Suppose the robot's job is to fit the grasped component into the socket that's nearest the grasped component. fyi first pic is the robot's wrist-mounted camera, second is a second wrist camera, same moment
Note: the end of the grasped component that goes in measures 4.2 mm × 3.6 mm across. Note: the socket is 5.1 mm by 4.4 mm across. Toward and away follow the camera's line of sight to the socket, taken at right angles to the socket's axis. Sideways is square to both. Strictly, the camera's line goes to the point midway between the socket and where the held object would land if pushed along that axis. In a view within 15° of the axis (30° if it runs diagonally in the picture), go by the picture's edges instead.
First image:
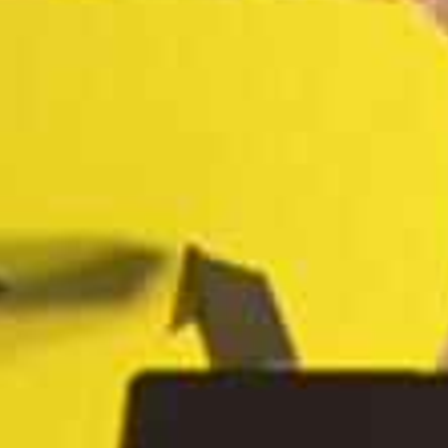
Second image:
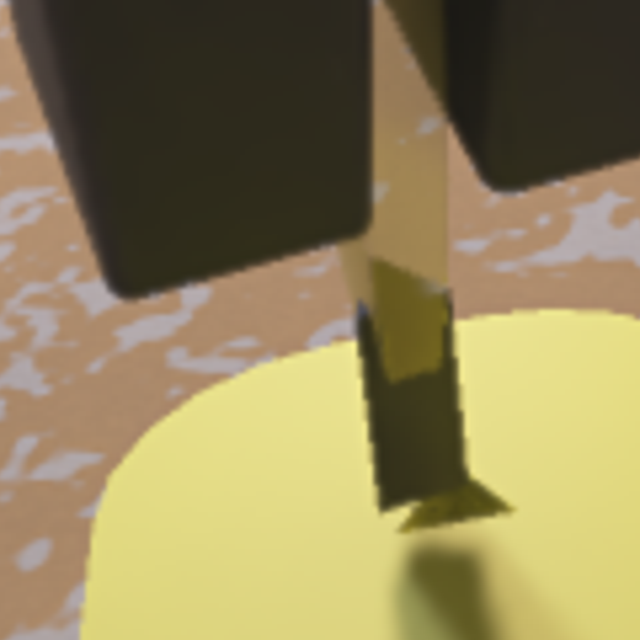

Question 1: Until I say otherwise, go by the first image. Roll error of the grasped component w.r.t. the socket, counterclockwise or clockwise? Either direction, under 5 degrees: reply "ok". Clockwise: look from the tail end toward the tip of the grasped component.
counterclockwise

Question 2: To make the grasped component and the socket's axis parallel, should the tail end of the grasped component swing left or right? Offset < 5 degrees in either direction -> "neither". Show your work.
Tip at (216, 280)
10 mm back along its center line: (266, 426)
If it were straight, that would be at (297, 409)
The difference has a component of 35.2 px left
At about 23.52 px/mm, that's 35.2 / 23.52 = 1.5 mm
Its tail end leans asin(1.5 / 10) = 9° that way, so its tip points right
Final answer: right

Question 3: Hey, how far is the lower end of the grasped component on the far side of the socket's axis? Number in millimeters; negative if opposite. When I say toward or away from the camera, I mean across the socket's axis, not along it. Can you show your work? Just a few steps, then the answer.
The first image: tip at (216, 280), socket at (204, 290)
The second image: tip at (414, 482), socket at (454, 501)
Let g be the gap along the axis, d the offset away from the first image's camera, and s the offset to the right in the first image
s ≈ 0.7 mm
In the first image it looks -0.1 mm out along the axis: 0.64 g + 0.77 d = -0.1
In the second image it looks -1.5 mm across the axis (right is positive): 0.81 d - 0.59 s = -1.5
Solving: g = 1.5 mm, d = -1.3 mm
Final answer: -1.3

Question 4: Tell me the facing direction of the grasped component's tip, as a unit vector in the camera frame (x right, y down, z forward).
[-0.20, -0.38, 0.91]

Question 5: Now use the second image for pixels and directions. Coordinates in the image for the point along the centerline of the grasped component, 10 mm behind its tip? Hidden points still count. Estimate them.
(393, 296)

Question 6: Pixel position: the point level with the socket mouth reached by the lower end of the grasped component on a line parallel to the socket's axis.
(420, 511)

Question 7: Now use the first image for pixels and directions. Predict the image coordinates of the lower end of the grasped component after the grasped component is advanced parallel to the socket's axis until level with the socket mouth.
(205, 263)
